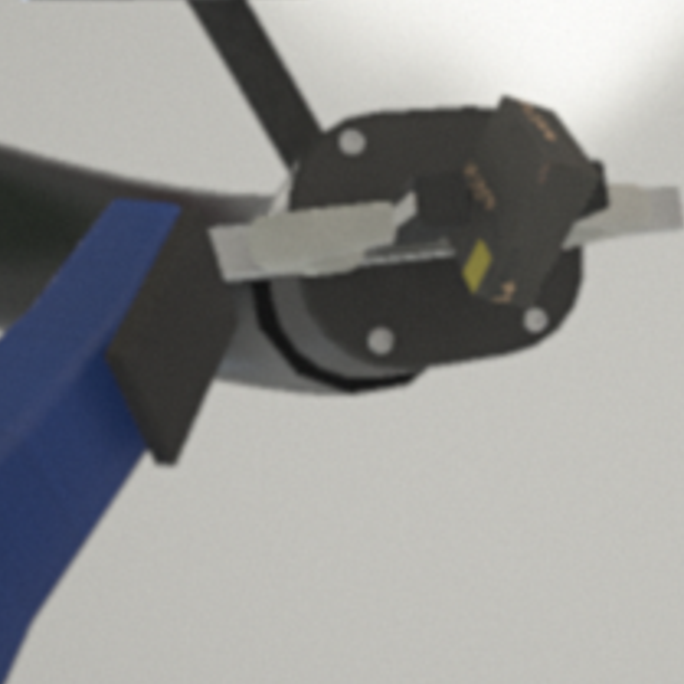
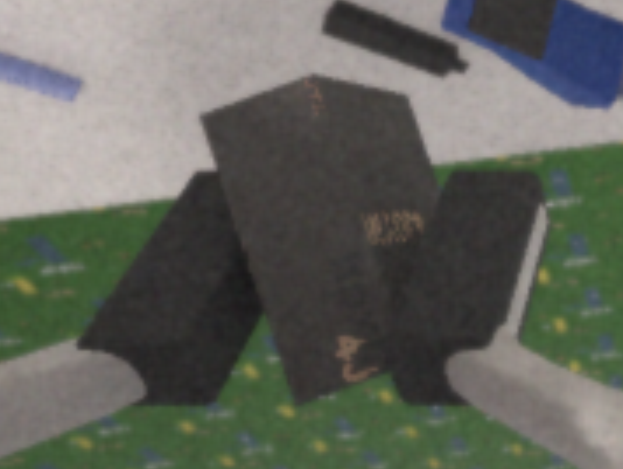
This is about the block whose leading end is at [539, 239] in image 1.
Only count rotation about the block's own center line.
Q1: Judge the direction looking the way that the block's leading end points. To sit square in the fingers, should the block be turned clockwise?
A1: yes
